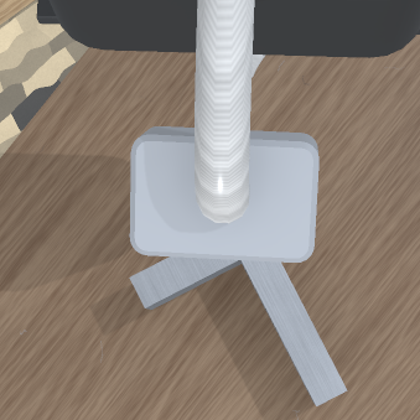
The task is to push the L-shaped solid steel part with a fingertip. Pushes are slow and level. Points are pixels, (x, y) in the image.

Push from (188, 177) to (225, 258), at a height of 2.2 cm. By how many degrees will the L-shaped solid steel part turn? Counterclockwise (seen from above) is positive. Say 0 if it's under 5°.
0
